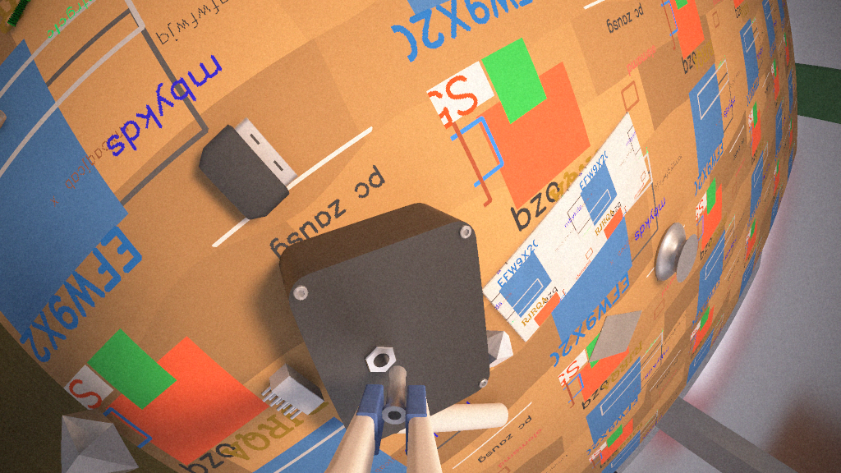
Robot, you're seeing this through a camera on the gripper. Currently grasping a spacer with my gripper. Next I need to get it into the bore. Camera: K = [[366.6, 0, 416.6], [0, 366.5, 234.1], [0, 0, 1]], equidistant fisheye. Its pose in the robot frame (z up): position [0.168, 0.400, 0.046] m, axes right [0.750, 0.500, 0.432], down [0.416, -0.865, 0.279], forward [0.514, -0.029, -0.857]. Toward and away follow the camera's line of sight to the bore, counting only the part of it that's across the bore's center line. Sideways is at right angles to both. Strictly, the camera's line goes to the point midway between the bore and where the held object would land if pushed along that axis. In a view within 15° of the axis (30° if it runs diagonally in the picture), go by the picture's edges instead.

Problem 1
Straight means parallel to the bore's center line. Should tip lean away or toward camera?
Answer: toward
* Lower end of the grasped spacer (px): (397, 372)
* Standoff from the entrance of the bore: 7.7 mm
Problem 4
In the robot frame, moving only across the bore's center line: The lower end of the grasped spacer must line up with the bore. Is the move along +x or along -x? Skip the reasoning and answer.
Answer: -x
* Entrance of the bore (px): (381, 360)
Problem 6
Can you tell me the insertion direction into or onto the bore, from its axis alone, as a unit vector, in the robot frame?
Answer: [0.00, 0.00, -1.00]
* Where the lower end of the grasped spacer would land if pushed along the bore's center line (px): (390, 362)
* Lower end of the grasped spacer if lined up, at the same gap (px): (388, 370)
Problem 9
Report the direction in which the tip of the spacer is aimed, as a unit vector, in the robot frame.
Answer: [0.38, 0.21, -0.90]
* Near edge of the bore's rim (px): (377, 355)
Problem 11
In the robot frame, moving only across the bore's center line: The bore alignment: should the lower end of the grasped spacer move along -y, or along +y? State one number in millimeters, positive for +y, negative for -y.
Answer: -0.5
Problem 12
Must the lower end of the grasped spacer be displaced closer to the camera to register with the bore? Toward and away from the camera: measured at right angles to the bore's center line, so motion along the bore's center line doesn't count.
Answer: Yes
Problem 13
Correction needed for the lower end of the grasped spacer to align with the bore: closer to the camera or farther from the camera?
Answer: Closer
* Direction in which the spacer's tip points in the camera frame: [0.00, -0.28, 0.96]
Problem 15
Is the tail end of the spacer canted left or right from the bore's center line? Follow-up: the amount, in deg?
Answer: Left, 22 degrees
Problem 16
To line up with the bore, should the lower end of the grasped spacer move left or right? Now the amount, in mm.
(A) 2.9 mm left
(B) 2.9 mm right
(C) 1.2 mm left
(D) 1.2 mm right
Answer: A
